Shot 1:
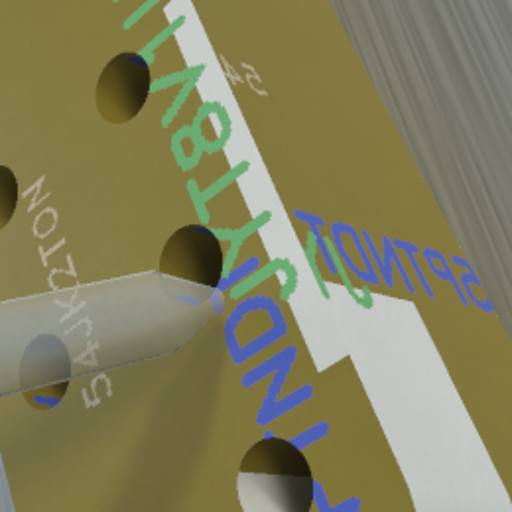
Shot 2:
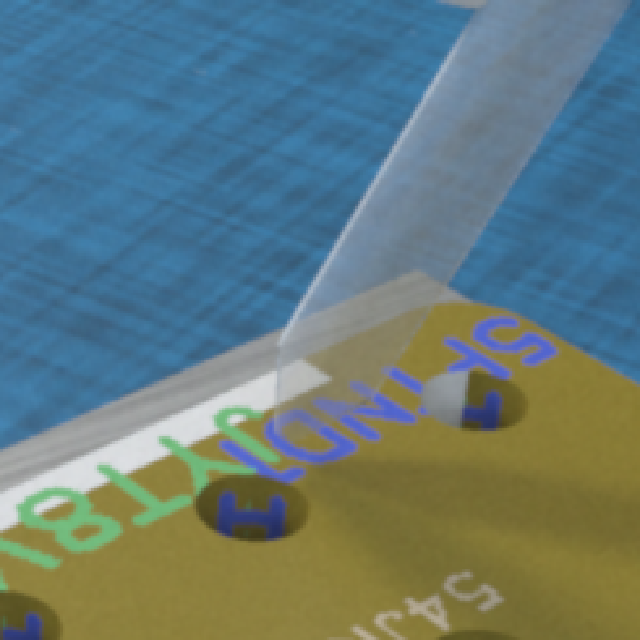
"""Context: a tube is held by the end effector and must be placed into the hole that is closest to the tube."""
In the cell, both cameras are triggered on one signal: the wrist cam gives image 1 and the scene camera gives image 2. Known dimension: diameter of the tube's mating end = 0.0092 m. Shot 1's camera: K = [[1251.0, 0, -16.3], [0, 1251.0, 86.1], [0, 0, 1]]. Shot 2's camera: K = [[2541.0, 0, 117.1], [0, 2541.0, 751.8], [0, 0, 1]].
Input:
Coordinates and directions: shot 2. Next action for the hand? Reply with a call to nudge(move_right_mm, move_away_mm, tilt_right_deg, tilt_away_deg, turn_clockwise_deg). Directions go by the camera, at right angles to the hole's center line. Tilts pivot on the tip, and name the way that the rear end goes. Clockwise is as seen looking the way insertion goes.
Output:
nudge(-2.3, -7.6, -21, 8, 0)
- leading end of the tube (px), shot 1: (218, 299)
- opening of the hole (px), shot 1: (190, 265)
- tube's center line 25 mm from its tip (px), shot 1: (26, 343)
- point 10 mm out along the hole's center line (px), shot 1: (132, 252)
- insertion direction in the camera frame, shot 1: [0.76, 0.24, 0.61]
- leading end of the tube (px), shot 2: (286, 432)
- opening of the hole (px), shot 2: (252, 507)
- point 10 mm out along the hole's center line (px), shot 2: (261, 407)
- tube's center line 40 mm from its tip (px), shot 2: (511, 72)
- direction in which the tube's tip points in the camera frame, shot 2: [-0.37, 0.58, 0.72]
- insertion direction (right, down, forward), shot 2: [-0.04, 0.75, 0.66]
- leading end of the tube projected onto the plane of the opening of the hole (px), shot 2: (284, 458)
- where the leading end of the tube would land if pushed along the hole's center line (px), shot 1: (233, 302)
